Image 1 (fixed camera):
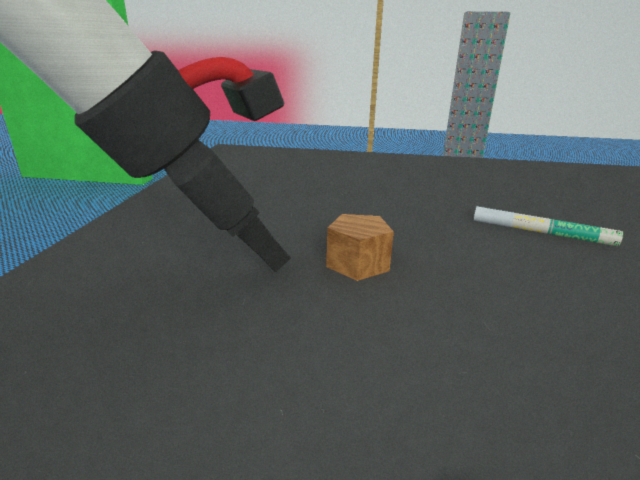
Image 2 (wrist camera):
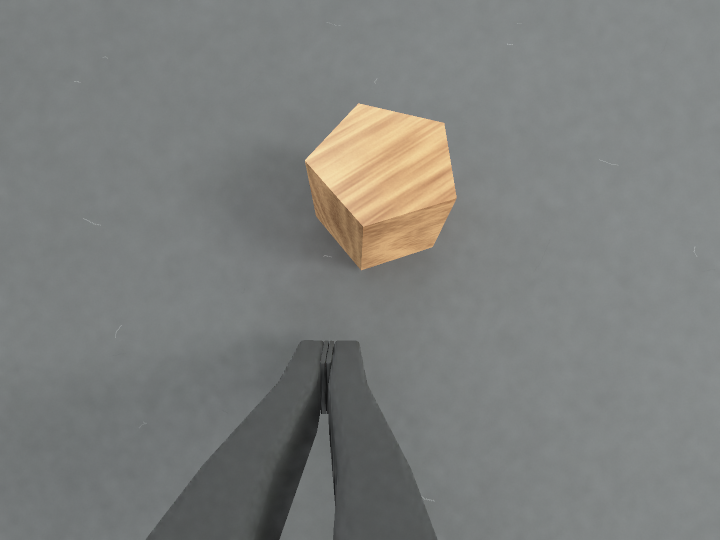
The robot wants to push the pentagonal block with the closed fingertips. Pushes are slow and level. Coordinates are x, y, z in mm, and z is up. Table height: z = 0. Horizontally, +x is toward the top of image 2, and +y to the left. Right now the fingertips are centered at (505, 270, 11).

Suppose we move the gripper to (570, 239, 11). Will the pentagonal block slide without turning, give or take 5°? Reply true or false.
false

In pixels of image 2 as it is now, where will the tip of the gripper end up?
(407, 211)

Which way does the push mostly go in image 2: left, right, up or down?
up

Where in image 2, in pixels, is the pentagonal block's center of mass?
(381, 190)
